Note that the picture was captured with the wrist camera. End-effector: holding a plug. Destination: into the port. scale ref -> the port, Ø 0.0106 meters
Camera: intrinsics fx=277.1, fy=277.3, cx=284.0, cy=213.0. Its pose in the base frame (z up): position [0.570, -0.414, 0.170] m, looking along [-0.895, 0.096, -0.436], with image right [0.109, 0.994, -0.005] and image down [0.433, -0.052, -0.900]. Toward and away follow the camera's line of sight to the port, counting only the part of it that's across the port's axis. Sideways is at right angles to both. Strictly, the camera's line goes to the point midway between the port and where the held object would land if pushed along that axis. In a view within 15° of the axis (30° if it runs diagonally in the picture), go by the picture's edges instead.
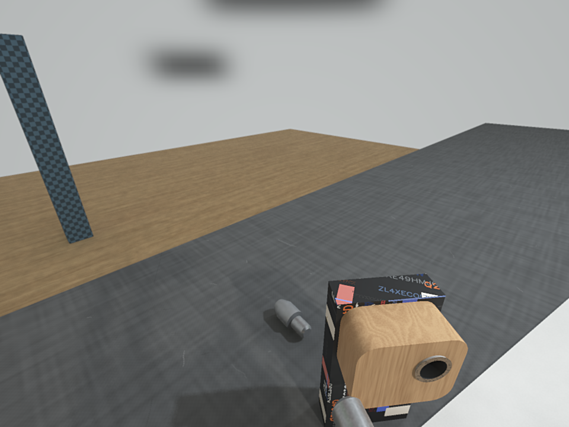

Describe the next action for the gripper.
Swing the plug's rear end 9 degrees to the left, pivoting on its tip. Move the plug 32.4 mm to the right and 20.2 mm away from the viewer. Then slide it straight in.
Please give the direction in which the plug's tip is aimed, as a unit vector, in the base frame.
[-0.99, -0.15, -0.05]
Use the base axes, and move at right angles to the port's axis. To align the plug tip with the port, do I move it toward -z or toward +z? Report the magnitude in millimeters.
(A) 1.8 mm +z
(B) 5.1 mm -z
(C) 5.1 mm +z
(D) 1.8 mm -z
B
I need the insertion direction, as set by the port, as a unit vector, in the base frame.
[-1.00, 0.00, 0.00]
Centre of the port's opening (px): (433, 370)
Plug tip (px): (344, 404)
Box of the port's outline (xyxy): [419, 360, 447, 379]
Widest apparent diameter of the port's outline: 29 px
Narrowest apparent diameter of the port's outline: 16 px
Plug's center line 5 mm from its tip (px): (351, 420)
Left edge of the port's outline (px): (419, 375)
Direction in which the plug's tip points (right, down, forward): [-0.25, -0.38, 0.89]
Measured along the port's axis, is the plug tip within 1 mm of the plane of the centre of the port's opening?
No
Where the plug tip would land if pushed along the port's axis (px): (335, 372)
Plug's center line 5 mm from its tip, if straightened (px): (349, 421)
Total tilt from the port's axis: 9 degrees
